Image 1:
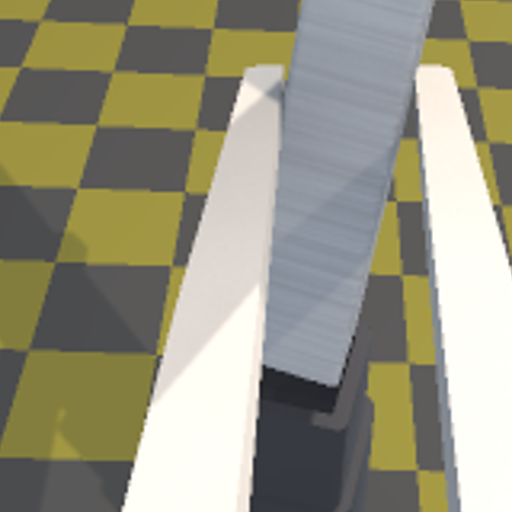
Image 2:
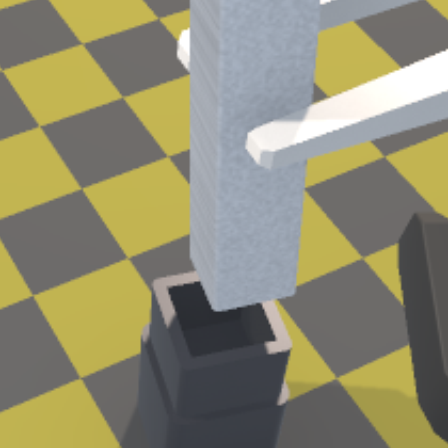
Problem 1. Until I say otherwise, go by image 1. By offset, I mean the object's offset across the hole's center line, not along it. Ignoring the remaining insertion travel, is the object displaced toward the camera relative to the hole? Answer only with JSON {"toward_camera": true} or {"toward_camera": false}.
{"toward_camera": true}

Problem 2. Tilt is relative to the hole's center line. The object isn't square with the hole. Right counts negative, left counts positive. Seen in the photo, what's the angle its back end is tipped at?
-7°

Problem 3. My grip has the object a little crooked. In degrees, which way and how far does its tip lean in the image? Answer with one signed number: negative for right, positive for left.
7°

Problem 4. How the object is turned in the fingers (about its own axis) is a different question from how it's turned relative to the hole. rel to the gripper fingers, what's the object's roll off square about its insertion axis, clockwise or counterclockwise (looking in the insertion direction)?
clockwise
